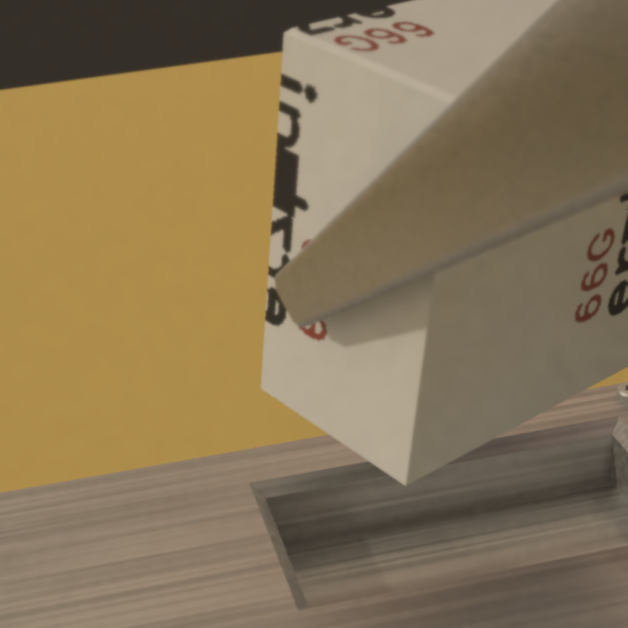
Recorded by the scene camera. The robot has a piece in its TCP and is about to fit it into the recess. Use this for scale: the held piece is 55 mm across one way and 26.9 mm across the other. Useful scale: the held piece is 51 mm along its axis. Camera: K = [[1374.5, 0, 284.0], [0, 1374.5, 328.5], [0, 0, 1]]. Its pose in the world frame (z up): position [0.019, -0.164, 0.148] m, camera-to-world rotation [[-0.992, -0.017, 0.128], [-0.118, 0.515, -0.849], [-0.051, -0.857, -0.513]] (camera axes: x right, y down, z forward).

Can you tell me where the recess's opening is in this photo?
(474, 503)

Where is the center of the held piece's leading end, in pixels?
(470, 370)

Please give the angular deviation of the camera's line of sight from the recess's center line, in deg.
56.5

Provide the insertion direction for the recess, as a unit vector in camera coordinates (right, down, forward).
[0.07, 0.90, 0.44]

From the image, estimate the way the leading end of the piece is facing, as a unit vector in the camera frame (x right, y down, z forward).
[-0.06, 0.86, 0.51]

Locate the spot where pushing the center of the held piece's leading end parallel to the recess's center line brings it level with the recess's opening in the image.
(472, 505)

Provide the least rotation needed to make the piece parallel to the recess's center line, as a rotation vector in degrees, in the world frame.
[4, 8, 1]

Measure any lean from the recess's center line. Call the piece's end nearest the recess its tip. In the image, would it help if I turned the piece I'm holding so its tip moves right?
Yes

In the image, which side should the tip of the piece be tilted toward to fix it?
Right

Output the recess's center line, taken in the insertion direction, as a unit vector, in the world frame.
[-0.03, 0.08, -1.00]

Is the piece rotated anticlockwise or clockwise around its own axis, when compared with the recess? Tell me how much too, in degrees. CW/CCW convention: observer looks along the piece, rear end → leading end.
29.3° anticlockwise

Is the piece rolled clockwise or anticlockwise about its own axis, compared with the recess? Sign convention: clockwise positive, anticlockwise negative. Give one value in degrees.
-29.3

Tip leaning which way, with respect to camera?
Away from the camera.

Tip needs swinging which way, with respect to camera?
Toward the camera.

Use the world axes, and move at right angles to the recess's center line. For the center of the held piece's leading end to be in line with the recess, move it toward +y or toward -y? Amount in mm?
0 mm

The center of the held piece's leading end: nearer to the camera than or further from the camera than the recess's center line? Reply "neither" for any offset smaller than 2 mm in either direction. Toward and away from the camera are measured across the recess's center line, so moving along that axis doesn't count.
neither

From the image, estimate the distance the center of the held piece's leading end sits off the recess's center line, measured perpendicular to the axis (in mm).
0
